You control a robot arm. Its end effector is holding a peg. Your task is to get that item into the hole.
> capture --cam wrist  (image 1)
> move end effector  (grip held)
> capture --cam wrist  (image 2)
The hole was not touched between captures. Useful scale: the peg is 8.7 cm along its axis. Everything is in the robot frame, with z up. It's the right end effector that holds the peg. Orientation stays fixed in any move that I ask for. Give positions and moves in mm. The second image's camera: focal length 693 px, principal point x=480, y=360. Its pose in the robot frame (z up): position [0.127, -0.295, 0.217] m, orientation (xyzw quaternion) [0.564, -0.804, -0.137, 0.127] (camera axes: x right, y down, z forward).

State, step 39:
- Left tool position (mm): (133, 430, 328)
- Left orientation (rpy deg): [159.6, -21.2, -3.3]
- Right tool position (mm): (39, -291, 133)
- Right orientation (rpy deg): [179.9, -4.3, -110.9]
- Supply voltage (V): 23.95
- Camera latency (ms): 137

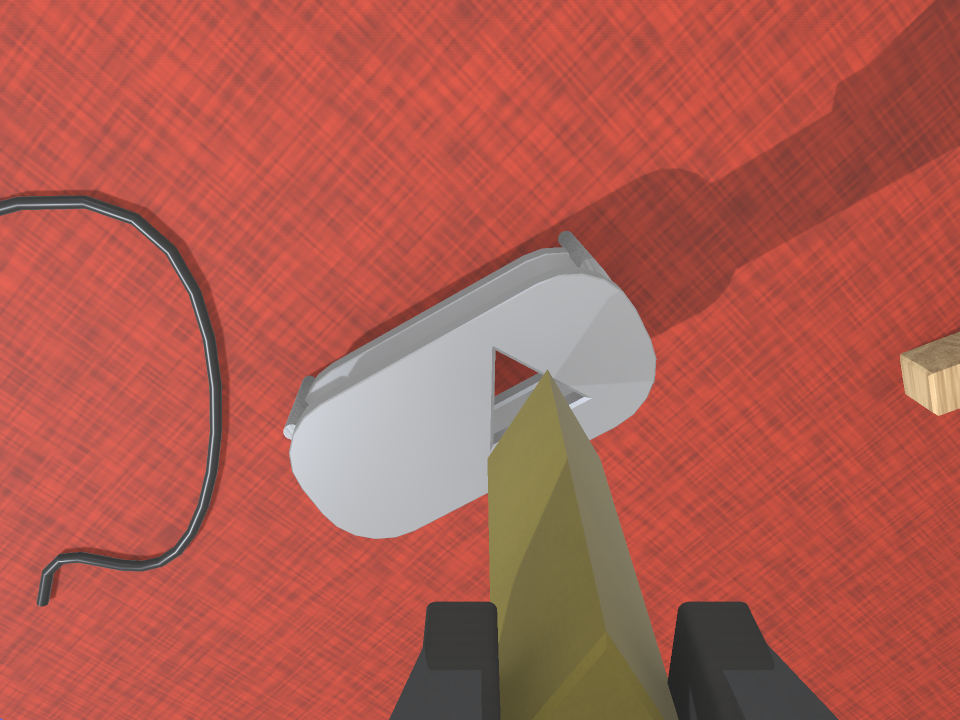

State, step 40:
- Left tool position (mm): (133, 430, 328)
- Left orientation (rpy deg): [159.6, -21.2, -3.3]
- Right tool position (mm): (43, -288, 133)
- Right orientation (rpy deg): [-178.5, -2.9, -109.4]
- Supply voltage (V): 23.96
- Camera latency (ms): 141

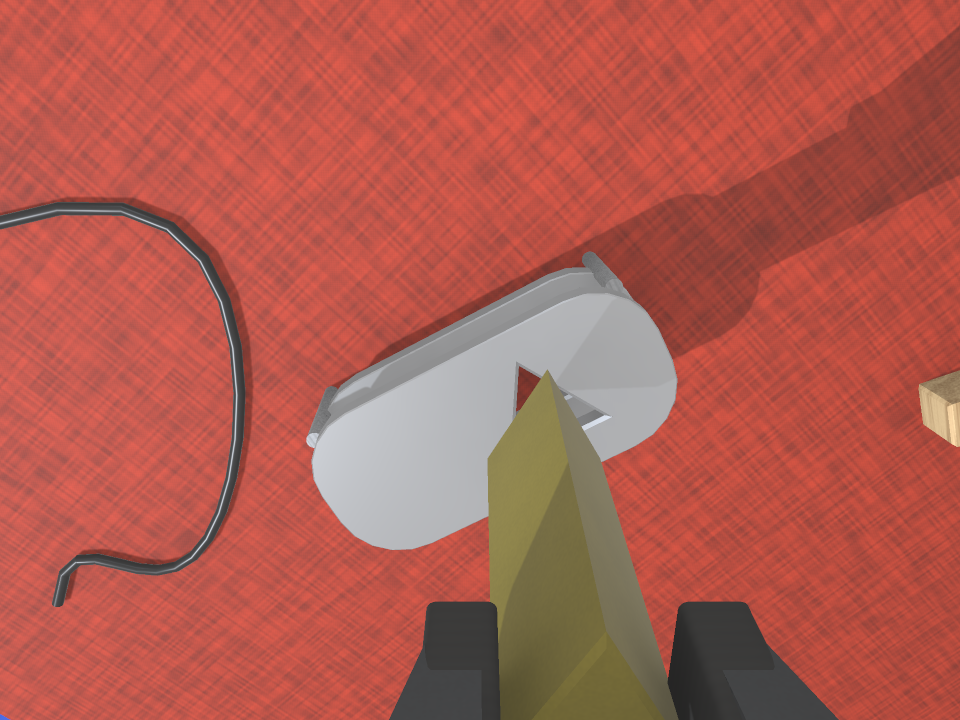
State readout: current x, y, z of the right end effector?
(43, -288, 133)
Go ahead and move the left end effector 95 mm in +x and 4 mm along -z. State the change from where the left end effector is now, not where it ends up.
(95, 0, -4)
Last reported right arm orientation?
[-178.5, -2.9, -109.4]
